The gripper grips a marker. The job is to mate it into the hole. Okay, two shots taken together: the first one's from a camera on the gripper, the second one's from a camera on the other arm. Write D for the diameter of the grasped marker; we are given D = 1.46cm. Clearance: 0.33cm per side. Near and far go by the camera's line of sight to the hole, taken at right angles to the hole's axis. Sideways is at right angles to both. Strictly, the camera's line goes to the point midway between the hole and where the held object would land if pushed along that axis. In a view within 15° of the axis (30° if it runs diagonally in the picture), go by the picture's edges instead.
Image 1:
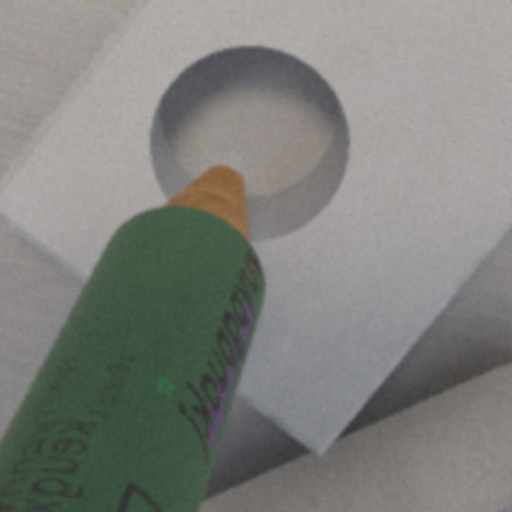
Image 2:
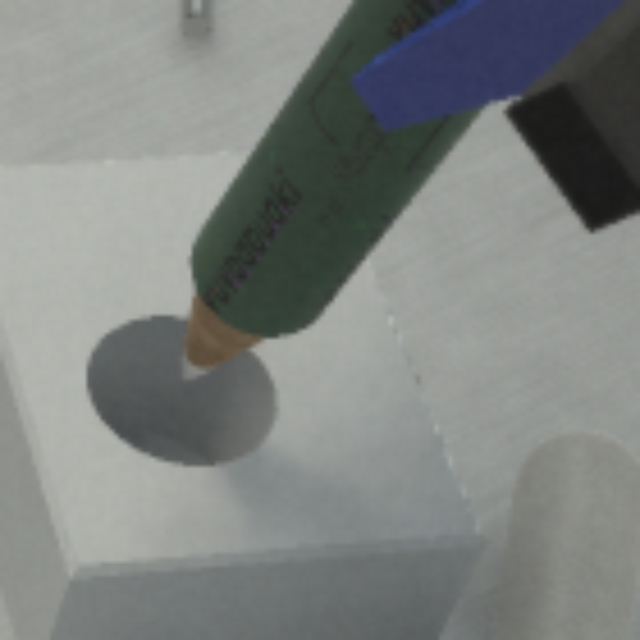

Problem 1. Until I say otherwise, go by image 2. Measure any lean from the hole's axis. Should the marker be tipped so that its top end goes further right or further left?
left

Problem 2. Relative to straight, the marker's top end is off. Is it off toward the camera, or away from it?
toward

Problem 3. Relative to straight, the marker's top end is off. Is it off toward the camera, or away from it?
toward

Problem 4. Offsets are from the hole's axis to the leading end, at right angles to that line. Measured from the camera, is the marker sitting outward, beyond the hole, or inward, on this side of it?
Inward
